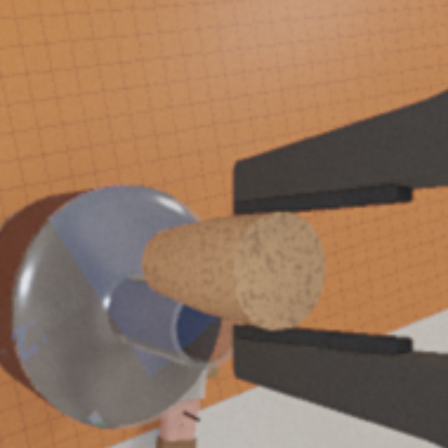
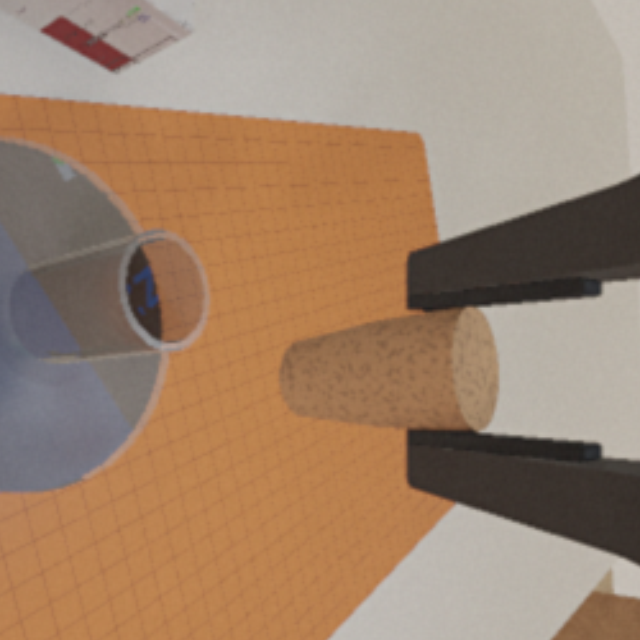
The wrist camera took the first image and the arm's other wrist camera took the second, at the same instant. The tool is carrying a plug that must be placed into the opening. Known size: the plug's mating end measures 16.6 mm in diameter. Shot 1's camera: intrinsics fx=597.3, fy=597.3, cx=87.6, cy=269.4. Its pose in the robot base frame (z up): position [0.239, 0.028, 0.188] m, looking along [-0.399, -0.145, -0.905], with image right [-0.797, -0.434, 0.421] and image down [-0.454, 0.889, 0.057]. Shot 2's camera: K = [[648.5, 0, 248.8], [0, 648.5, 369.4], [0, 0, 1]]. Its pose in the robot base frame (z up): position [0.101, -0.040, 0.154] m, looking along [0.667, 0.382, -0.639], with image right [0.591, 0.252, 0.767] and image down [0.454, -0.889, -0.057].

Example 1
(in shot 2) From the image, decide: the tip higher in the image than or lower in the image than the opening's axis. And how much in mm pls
Lower, 17.2 mm
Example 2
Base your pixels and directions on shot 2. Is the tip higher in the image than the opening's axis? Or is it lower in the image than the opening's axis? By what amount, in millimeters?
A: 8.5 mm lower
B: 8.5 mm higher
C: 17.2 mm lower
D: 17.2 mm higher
C
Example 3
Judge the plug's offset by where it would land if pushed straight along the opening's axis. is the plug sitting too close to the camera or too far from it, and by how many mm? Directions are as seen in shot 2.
too far from the camera, 16.7 mm
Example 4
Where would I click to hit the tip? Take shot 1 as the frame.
(170, 262)
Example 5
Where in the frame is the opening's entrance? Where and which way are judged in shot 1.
(207, 326)
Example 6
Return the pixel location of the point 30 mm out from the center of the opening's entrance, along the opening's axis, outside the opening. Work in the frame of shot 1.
(307, 349)
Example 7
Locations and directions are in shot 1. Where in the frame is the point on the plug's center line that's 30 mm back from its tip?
(281, 271)
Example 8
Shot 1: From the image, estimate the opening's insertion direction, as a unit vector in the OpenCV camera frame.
[-0.42, -0.06, 0.91]
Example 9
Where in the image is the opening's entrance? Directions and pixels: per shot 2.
(167, 290)
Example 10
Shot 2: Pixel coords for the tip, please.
(302, 378)
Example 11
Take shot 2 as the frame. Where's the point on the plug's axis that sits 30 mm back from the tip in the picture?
(477, 368)
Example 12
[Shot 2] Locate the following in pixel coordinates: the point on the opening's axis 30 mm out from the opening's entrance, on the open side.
(323, 259)
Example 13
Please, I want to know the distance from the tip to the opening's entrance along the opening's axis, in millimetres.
12.6 mm
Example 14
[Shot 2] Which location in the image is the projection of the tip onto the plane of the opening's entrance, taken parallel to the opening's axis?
(245, 382)
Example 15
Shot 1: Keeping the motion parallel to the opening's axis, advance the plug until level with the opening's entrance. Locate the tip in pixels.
(138, 259)
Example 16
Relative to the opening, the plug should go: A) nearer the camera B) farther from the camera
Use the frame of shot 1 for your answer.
B
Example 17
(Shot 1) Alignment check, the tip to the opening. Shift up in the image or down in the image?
Down
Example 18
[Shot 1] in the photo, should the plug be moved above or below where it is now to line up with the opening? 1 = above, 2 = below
2
